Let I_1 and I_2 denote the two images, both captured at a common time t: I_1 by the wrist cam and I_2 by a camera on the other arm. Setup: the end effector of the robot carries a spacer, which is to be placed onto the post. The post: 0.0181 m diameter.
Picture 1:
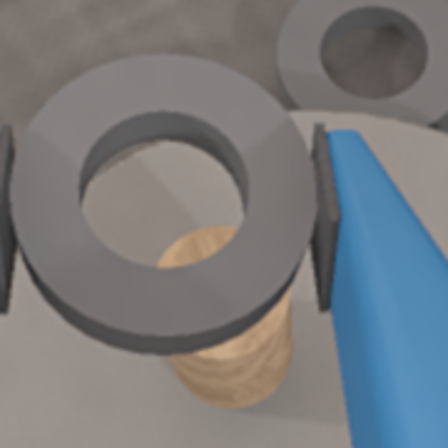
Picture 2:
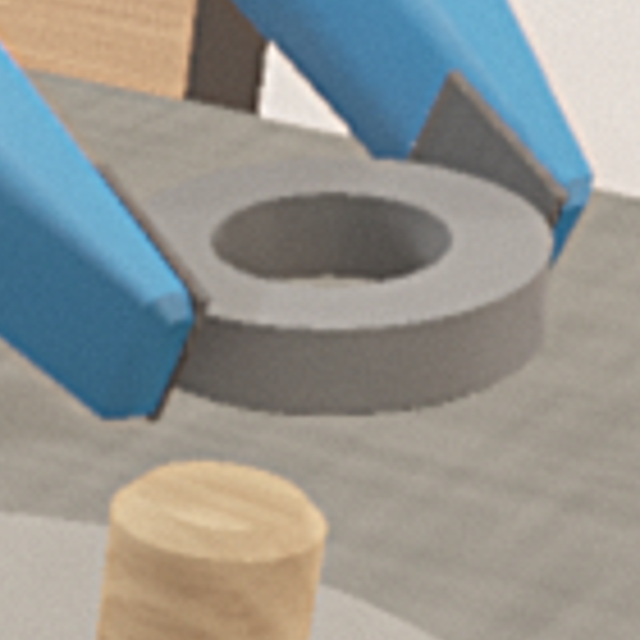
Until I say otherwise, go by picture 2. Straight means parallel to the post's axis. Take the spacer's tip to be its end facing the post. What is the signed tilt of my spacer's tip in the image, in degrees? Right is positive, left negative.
6°
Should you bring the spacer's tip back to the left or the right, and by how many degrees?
The left, 6°
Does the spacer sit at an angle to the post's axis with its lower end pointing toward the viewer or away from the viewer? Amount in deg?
5 degrees away
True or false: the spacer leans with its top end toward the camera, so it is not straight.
True
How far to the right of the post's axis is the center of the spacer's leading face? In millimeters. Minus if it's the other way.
+7
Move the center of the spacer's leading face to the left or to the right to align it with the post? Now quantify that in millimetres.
7 mm left
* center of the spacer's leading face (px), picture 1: (162, 213)
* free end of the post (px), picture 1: (218, 285)
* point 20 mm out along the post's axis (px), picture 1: (207, 227)
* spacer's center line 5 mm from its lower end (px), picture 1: (163, 196)
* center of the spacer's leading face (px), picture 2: (326, 325)
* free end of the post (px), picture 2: (221, 495)
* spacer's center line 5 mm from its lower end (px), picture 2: (329, 270)
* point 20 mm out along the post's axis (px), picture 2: (251, 274)
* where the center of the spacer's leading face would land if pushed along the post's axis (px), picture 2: (300, 500)
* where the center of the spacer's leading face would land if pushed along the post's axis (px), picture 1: (175, 260)
